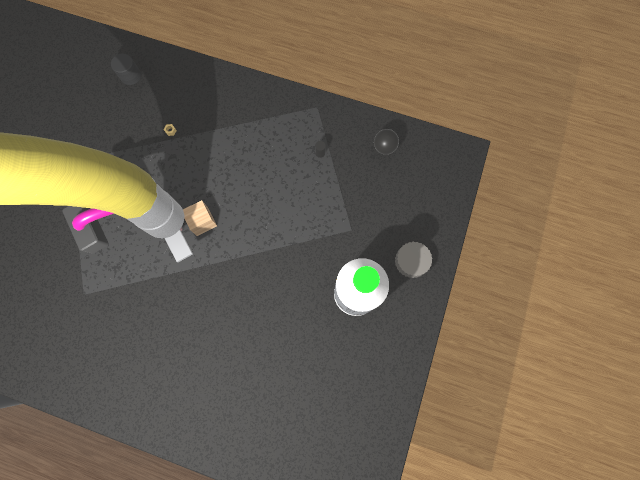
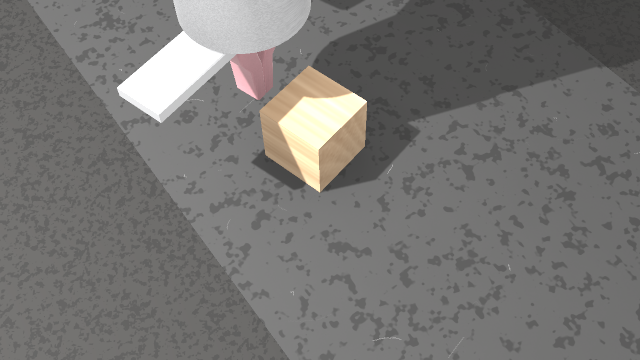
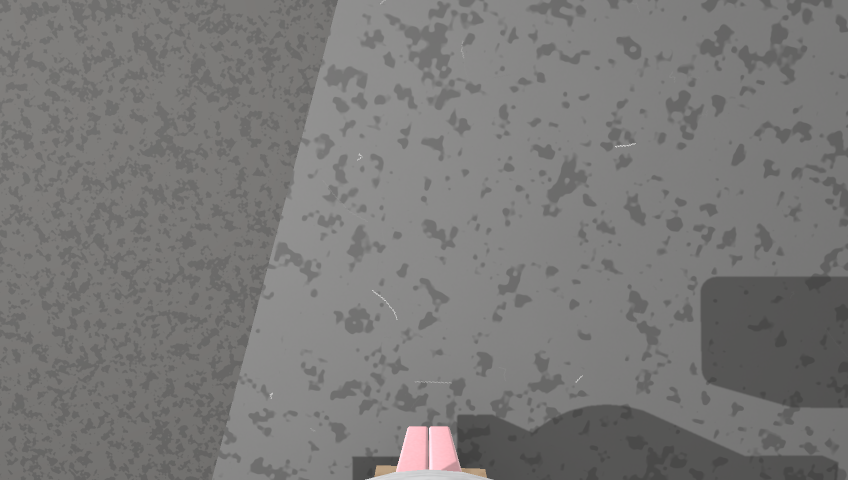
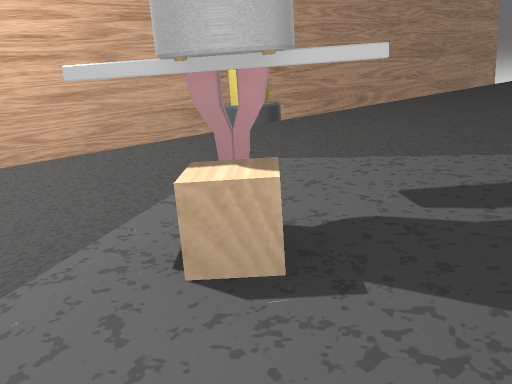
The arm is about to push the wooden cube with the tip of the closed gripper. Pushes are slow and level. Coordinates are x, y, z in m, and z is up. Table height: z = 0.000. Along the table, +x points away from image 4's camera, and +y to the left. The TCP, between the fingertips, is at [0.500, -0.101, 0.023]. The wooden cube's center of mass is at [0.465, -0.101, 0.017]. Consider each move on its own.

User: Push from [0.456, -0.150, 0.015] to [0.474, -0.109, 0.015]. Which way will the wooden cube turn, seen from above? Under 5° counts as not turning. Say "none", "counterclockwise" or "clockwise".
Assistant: counterclockwise

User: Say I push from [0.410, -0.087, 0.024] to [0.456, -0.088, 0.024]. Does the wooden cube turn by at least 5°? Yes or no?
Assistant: Yes

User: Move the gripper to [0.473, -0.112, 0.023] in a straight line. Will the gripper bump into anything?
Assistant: Yes.

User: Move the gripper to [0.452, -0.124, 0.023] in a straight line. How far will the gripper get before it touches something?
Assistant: About 0.013 m

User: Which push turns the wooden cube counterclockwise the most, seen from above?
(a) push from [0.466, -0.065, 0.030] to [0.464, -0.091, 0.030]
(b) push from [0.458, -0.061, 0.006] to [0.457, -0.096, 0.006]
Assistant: (b)

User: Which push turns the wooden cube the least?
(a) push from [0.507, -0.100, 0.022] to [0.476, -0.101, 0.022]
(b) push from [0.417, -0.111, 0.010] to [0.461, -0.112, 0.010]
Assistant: (a)
